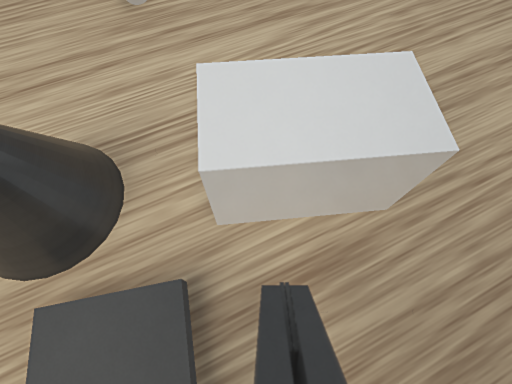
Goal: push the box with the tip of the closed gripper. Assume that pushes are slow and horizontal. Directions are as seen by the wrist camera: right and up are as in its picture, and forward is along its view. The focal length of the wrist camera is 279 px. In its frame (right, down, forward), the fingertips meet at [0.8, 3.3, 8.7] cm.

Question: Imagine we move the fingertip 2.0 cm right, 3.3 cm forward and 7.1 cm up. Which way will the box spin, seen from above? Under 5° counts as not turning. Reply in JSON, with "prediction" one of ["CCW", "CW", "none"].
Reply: {"prediction": "none"}

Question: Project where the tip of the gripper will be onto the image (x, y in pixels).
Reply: [321, 104]

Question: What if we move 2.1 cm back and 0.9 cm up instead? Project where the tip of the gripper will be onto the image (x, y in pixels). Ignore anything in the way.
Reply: [291, 297]

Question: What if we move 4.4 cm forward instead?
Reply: [273, 262]

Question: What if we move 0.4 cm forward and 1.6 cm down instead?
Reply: [281, 341]

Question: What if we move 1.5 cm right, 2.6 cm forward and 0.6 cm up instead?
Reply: [313, 260]

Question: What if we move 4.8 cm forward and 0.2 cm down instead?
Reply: [273, 265]
